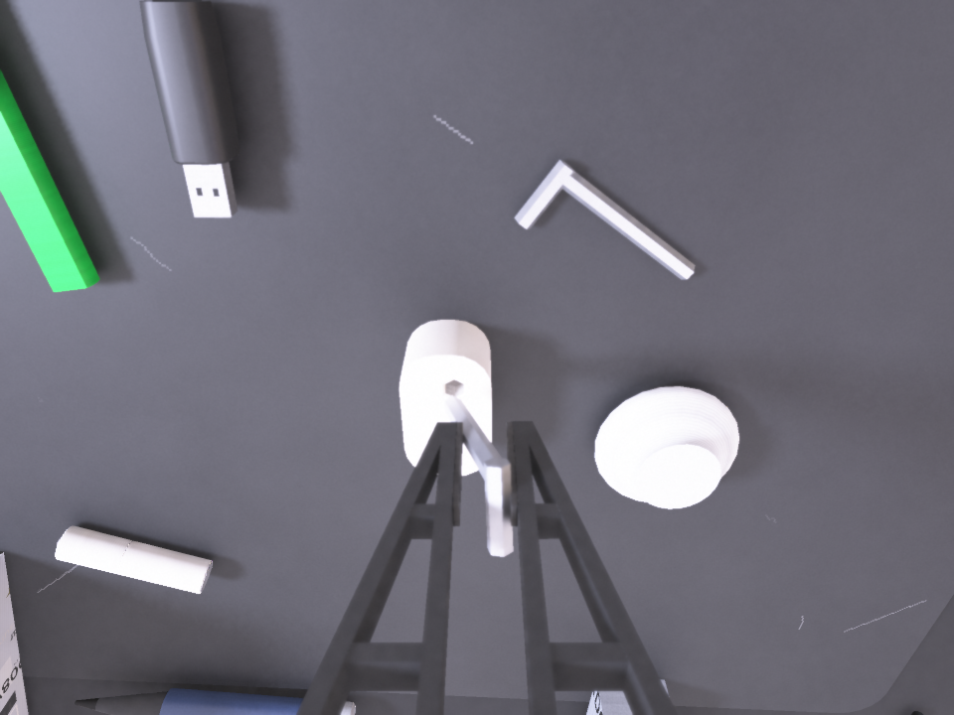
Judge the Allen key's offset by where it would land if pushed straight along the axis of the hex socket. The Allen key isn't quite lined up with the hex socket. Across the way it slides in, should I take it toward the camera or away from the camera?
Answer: away

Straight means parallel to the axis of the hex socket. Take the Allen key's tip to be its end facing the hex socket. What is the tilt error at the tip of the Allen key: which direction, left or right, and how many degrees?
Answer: Left, 12°

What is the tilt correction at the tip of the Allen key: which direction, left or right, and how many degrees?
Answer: Right, 12°

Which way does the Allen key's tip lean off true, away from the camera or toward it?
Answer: Away
